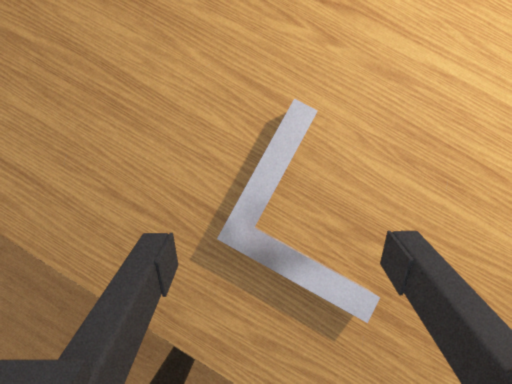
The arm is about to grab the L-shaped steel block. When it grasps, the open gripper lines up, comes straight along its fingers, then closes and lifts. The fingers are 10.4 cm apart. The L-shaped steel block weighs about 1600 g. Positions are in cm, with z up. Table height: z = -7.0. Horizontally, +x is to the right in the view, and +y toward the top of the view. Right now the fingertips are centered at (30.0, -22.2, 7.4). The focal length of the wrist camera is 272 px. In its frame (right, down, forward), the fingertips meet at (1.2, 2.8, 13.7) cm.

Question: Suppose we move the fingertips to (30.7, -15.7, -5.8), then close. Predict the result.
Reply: It swings in the fingers, since they grip too far from its center of mass.

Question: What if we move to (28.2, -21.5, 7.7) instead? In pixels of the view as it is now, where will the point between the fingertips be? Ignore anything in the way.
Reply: (244, 233)

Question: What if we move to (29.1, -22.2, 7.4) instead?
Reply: (261, 248)

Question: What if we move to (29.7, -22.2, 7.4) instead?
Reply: (274, 248)

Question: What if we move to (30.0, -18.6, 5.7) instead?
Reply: (276, 182)

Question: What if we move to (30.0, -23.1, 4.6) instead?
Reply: (275, 257)

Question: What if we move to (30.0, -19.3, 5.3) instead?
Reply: (276, 193)

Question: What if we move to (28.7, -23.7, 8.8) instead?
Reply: (253, 285)

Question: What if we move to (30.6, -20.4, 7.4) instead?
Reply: (291, 212)
